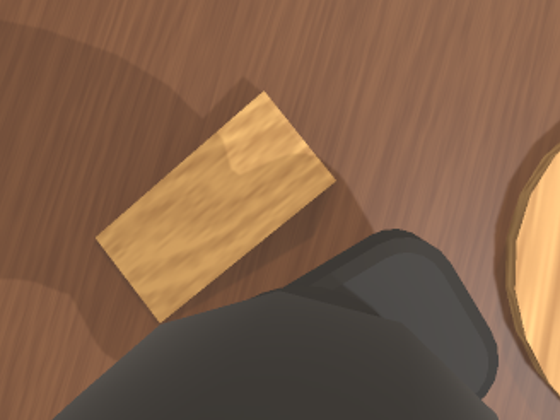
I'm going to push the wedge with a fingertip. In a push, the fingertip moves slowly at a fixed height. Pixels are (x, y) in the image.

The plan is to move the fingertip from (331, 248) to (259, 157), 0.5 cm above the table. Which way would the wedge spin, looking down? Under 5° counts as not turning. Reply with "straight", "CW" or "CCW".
CCW
